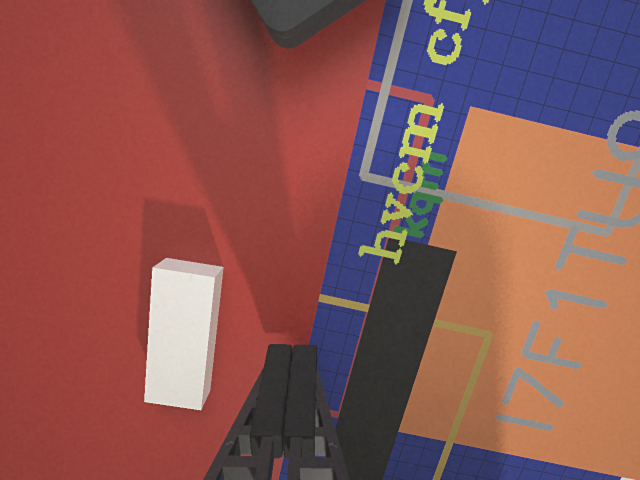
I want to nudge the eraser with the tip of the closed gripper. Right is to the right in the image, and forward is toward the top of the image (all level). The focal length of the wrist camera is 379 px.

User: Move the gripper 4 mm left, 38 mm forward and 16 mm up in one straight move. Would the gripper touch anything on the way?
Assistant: No.

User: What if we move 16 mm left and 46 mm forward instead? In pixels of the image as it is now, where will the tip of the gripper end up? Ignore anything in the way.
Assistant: (242, 227)
